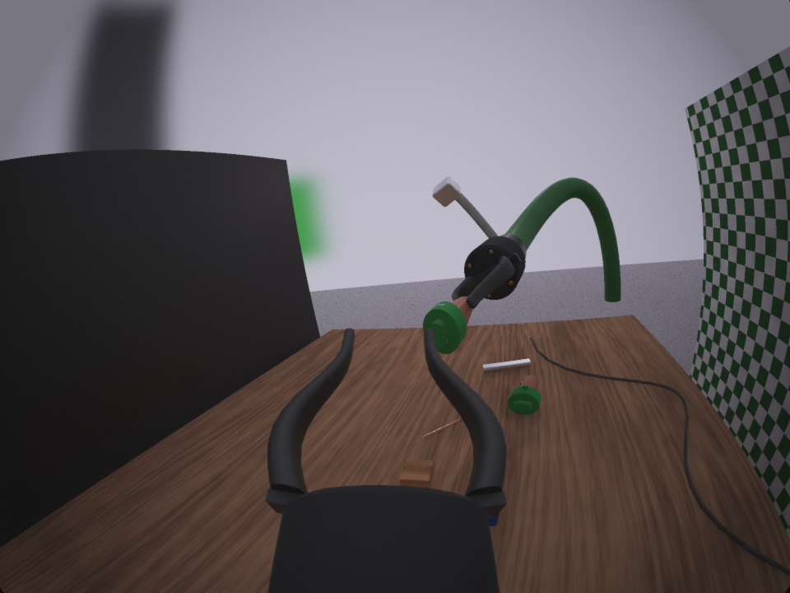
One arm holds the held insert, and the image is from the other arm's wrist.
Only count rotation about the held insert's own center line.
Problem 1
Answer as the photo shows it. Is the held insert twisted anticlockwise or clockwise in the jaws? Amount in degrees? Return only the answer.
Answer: 27° clockwise
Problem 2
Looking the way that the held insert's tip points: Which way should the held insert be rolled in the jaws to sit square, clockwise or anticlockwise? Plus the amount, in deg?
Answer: 27° clockwise
